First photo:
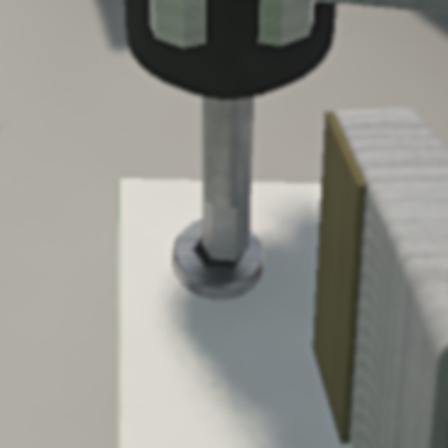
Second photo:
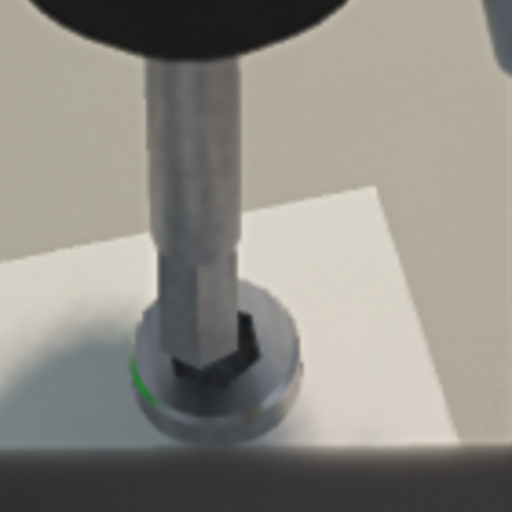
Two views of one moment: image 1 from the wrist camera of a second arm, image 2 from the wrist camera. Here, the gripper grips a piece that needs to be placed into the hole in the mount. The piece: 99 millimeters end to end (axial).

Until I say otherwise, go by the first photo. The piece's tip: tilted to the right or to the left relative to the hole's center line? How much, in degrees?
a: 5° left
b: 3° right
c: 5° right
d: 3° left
c
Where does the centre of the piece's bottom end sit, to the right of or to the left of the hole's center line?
Right
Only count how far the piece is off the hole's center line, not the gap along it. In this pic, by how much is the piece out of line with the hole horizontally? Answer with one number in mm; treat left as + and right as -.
-0.8 mm
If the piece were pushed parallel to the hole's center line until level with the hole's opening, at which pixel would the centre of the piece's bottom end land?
(224, 256)
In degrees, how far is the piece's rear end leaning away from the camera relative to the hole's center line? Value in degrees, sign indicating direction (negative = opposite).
4
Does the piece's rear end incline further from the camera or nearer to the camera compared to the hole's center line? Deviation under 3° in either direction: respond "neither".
Further
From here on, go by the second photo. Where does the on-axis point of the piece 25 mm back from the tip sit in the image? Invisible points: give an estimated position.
(192, 57)
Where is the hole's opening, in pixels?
(213, 344)
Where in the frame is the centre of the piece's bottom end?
(198, 336)
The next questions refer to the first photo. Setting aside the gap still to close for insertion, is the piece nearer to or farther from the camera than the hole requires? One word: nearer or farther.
nearer
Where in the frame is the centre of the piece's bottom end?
(225, 246)
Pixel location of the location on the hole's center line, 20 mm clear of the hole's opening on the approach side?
(234, 147)
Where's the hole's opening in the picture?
(218, 250)
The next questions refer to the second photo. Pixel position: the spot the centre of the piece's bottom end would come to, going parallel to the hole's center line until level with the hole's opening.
(201, 355)
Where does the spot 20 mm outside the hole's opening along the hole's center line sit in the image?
(187, 151)
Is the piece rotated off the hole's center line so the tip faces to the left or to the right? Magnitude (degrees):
Left, 5°
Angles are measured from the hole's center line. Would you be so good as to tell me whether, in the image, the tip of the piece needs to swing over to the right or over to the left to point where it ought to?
It needs to swing 5° over to the right.
